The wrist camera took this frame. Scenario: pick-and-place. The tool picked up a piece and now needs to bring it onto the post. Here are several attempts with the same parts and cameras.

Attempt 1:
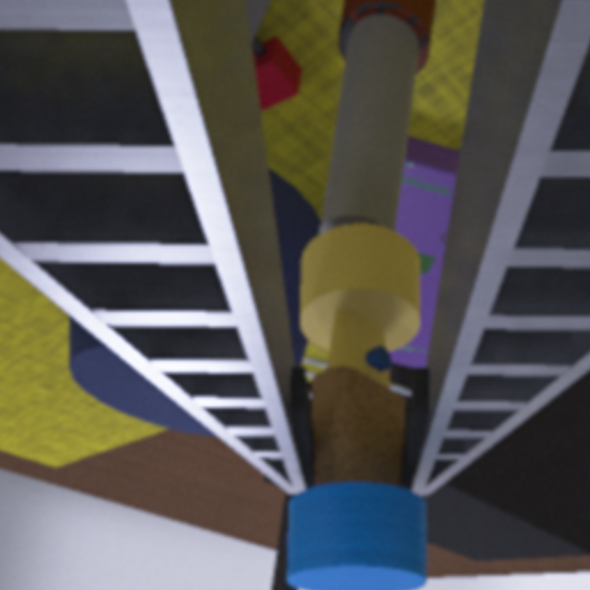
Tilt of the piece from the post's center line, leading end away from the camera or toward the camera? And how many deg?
Away, 4°

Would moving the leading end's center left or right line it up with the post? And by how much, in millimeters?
Left, 1.7 mm
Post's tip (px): (356, 240)
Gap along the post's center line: 5.4 mm

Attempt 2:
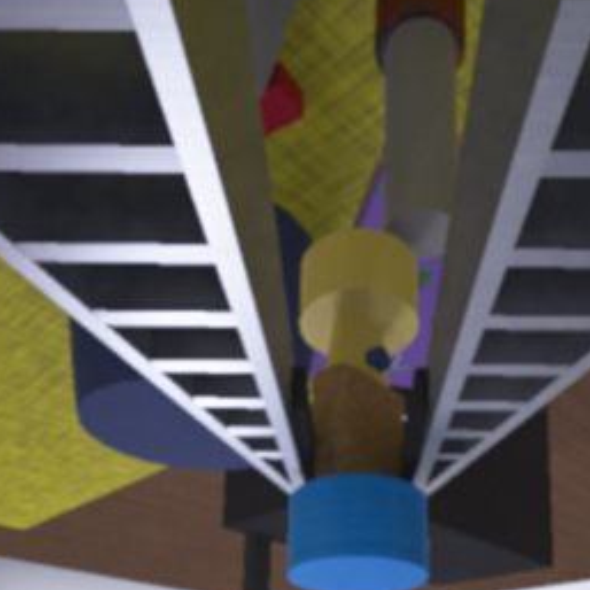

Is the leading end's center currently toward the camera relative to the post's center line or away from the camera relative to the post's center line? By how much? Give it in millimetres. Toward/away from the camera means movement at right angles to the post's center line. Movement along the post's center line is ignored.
Away, 3.0 mm

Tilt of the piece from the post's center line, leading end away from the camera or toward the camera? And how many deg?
Away, 3°

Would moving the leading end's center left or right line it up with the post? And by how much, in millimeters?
Right, 13.4 mm
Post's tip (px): (421, 235)
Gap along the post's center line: 5.9 mm

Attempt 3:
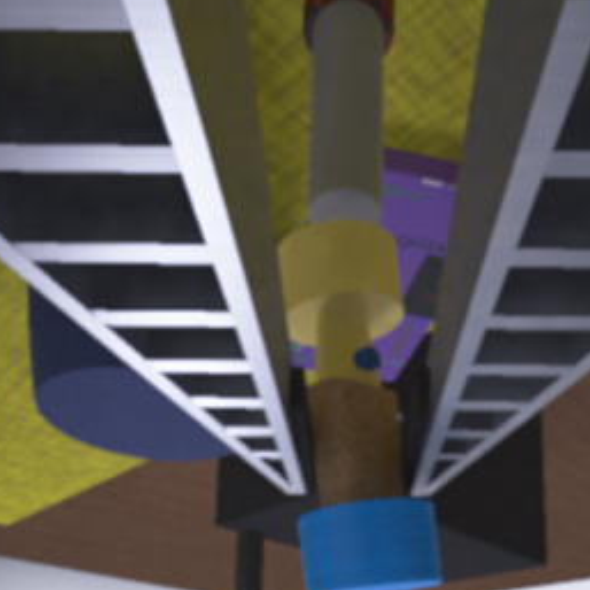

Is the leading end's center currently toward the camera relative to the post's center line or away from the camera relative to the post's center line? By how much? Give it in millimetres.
Toward, 4.5 mm

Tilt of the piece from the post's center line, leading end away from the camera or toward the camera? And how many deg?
Toward, 8°

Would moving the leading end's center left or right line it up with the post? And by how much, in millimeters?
Right, 2.2 mm
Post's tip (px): (345, 216)
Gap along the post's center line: 12.5 mm

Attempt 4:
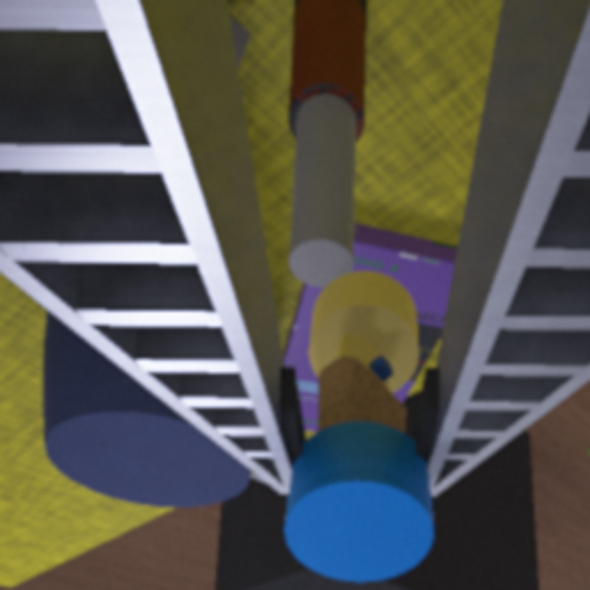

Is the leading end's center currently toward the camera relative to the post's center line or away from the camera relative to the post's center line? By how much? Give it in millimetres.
Toward, 1.6 mm

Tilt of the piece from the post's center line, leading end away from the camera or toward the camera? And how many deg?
Away, 19°

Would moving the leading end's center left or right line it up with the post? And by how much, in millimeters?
Left, 11.1 mm
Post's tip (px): (321, 264)
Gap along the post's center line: 17.6 mm

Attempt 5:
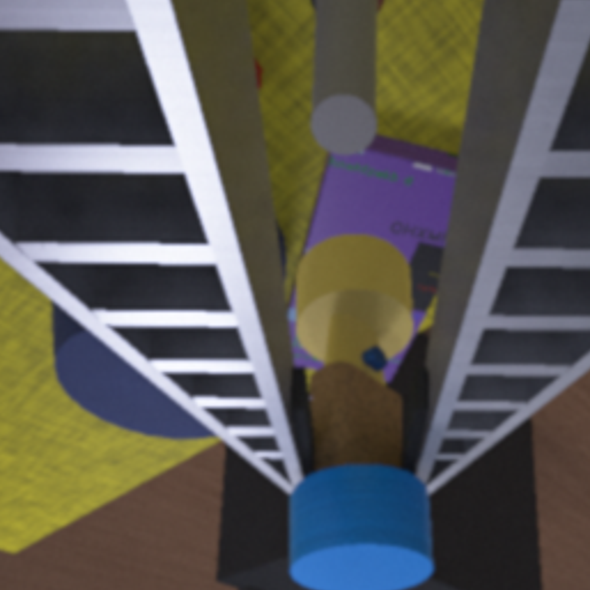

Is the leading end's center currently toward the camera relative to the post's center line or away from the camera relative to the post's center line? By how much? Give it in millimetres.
Toward, 3.1 mm

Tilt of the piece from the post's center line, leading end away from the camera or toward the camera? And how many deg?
Away, 1°

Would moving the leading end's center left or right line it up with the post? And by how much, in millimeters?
Left, 2.9 mm
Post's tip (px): (343, 126)
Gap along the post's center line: 47.9 mm

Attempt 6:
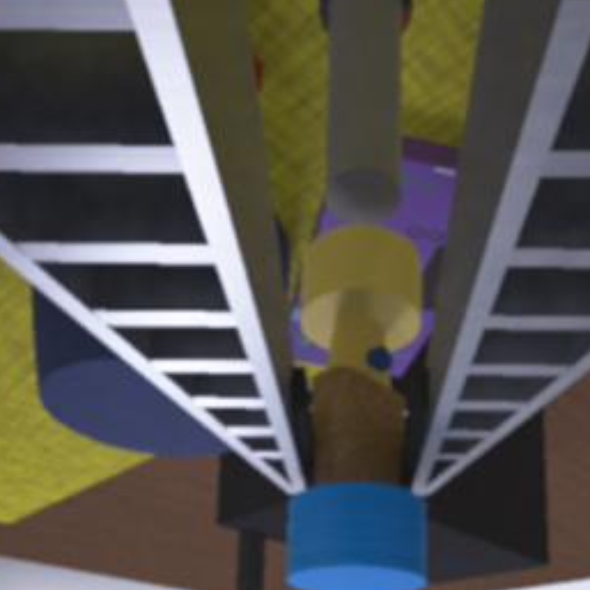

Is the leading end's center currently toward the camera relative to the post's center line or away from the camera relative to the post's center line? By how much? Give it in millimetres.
Away, 6.7 mm

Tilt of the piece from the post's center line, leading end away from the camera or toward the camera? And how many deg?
0°

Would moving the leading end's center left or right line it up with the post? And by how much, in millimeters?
Right, 0.2 mm
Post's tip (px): (363, 198)
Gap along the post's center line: 10.7 mm

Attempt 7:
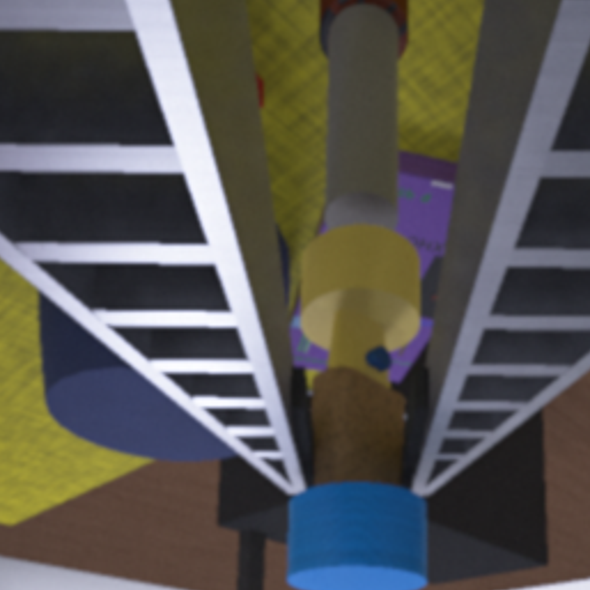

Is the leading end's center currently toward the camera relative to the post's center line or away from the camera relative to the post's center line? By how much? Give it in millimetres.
0.0 mm

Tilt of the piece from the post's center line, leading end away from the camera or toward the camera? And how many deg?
0°

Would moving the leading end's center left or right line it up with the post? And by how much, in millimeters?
0.0 mm
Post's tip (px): (361, 219)
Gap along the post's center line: 11.0 mm

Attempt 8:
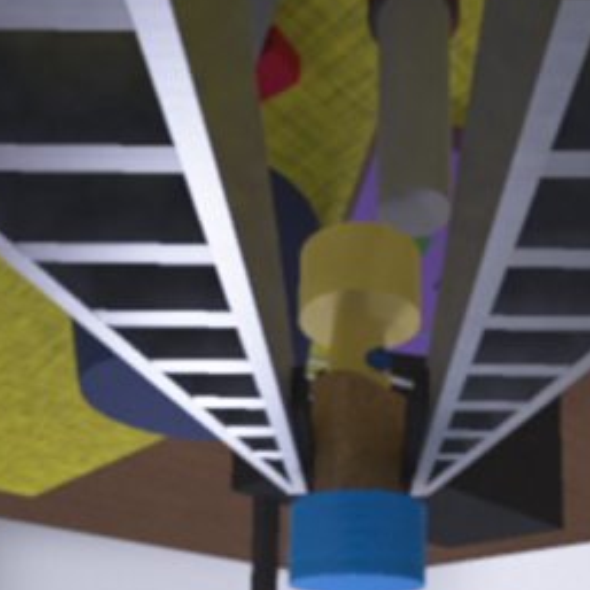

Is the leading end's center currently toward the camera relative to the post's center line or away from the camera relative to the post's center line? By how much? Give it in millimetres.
Toward, 1.3 mm

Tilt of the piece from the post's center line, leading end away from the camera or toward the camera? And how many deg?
0°

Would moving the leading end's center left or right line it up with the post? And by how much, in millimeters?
Right, 11.3 mm
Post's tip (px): (413, 213)
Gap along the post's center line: 11.2 mm
